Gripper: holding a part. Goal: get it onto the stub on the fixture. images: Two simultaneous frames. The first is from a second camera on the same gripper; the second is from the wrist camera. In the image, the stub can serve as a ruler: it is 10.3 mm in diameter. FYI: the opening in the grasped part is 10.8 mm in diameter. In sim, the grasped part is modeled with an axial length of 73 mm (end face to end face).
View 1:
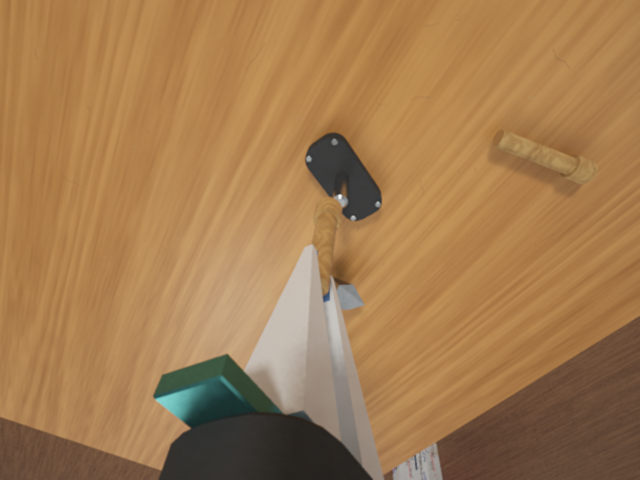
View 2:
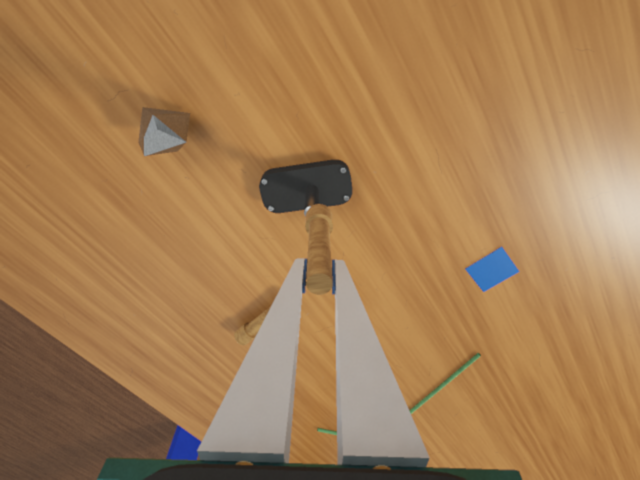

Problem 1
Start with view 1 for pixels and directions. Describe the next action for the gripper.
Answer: Move the part 6.7 mm to the right and 1.8 mm further from the camera. Then push it straight on.
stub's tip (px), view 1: (339, 203)
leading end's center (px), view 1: (328, 208)
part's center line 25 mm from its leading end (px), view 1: (325, 230)
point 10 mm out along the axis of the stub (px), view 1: (339, 210)
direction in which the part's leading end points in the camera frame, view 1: [0.10, -0.56, 0.82]
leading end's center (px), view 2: (319, 216)
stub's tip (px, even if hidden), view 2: (311, 214)
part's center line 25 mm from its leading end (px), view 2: (319, 234)
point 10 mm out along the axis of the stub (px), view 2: (311, 221)
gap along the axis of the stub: 12.1 mm
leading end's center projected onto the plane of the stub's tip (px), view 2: (319, 207)
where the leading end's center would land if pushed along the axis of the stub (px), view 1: (330, 199)
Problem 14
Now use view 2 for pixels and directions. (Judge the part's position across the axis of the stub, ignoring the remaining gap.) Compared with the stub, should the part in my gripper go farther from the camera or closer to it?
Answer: It should go farther from the camera.
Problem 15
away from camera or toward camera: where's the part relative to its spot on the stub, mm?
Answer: toward camera, 4.8 mm
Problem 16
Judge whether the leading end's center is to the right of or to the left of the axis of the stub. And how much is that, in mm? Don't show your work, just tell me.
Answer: 5.0 mm right
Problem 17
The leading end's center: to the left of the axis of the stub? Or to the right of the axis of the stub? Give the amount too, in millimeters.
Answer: 5.0 mm right
